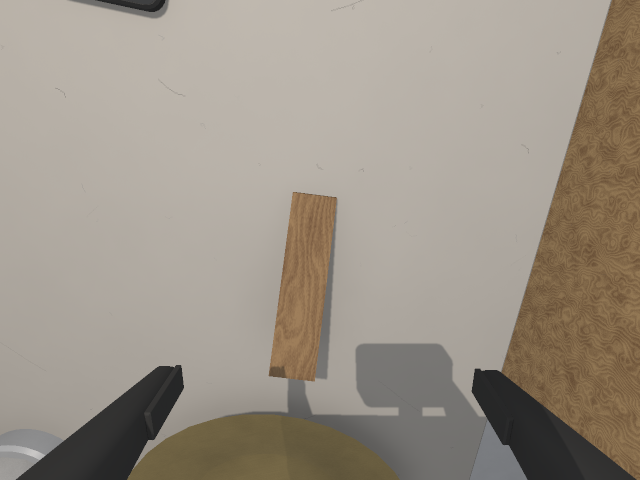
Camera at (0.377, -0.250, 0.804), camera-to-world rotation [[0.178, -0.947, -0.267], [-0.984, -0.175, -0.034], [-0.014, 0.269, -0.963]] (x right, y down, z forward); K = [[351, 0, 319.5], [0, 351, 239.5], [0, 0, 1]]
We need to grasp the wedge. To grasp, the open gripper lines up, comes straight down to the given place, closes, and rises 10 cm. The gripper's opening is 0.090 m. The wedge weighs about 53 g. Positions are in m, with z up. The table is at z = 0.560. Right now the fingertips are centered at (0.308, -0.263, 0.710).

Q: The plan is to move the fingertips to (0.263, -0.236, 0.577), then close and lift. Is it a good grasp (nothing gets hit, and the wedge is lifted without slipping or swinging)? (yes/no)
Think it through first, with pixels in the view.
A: Open fingertips: (213, 303) and (340, 304)
Their height above the table: 0.017 m
Way in: clear.
The fingers overlap it by 0.016 m from their tips.
Width at the pads: 0.030 m
Once gripped, the pads press on it head-on.
Weight: about 53 g
Center of mass: (301, 302), 0.001 m horizontally from the middle of where it's gripped
The pads can hold that.
Answer: yes

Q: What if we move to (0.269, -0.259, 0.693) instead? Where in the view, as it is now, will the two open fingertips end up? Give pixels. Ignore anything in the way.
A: (182, 429) and (414, 433)

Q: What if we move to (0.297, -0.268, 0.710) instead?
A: (195, 407) and (476, 411)

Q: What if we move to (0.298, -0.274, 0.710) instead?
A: (214, 407) and (496, 410)

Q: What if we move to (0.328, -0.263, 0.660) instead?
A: (231, 262) and (439, 263)
